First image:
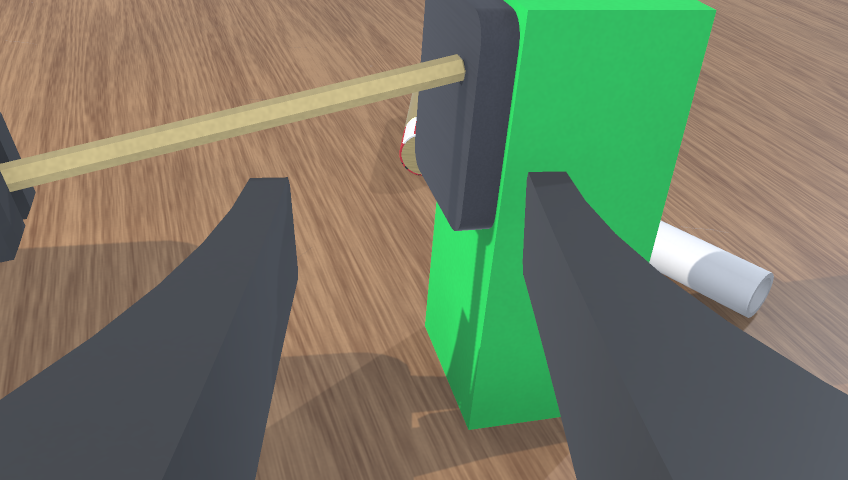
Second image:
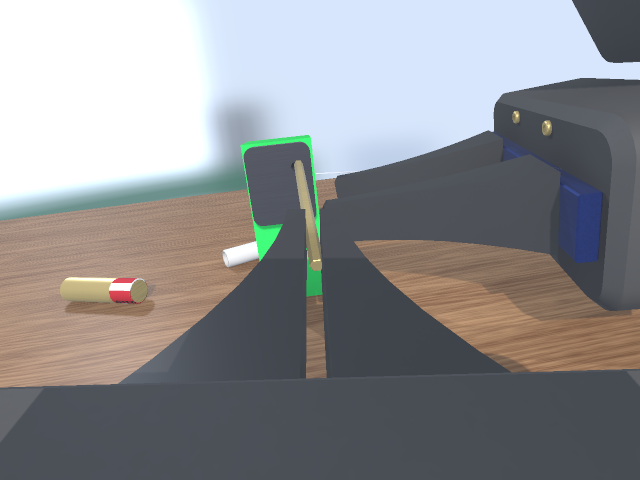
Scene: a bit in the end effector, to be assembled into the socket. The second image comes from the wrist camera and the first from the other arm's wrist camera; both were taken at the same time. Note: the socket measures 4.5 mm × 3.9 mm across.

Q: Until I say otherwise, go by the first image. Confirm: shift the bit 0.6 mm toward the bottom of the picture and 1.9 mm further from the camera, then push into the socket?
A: Not yet. Tilt the bit's tail end 12 degrees toward the top of the picture and 3 degrees nearer to the camera, pivoting on its tip. Roll it 3 degrees anticlockwise, as seen from its tail end. Then make that move, and push it straight in.
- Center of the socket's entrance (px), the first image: (460, 71)
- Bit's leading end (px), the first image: (461, 66)
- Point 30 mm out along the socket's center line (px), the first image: (263, 75)
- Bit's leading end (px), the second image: (298, 163)
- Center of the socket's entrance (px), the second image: (295, 166)
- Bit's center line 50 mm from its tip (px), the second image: (306, 210)
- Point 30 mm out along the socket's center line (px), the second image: (295, 176)
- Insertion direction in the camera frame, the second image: [-0.06, -0.31, 0.95]
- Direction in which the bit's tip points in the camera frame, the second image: [-0.11, -0.49, 0.86]
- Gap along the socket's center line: 0.4 mm
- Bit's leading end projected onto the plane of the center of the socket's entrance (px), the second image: (298, 163)
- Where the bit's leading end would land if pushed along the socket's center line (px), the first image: (464, 66)
